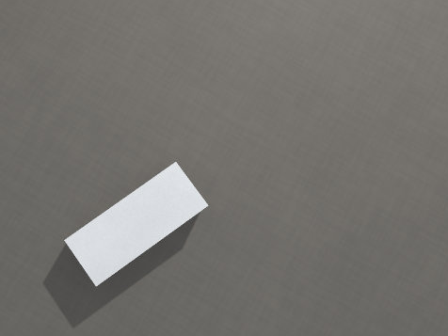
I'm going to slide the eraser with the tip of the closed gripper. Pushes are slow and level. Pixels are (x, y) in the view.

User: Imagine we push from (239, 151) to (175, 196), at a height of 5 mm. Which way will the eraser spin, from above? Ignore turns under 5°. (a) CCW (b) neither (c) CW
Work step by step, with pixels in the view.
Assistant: In the view, it goes mostly left.
The center of mass is at (135, 223).
The push's line passes through the center of mass.
Pushing left, through the center of mass, slides it with almost no turn.
Answer: b
